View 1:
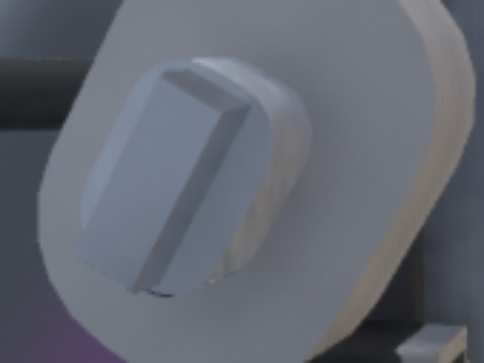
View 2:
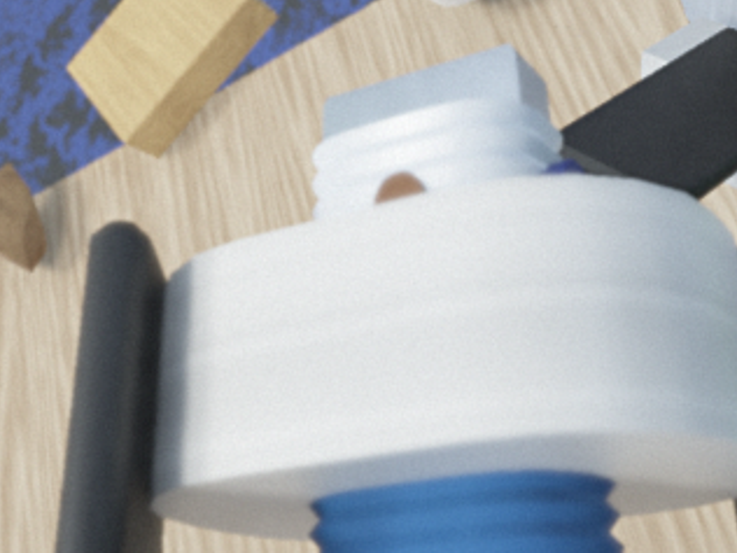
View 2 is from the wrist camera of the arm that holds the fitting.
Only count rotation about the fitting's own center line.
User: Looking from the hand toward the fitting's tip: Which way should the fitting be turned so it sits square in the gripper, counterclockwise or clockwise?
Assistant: Clockwise

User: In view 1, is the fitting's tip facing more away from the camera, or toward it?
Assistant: Toward

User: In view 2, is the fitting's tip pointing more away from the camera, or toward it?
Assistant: Away
